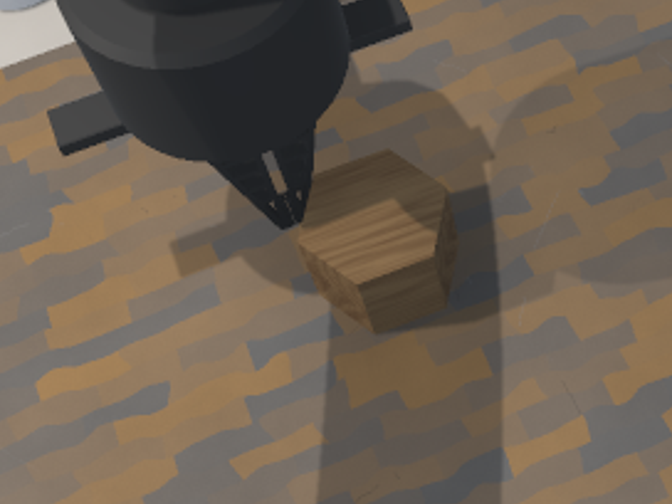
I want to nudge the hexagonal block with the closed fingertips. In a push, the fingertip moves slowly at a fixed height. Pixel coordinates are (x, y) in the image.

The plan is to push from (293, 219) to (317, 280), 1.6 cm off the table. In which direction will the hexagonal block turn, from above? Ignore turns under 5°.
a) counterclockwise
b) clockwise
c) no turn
a
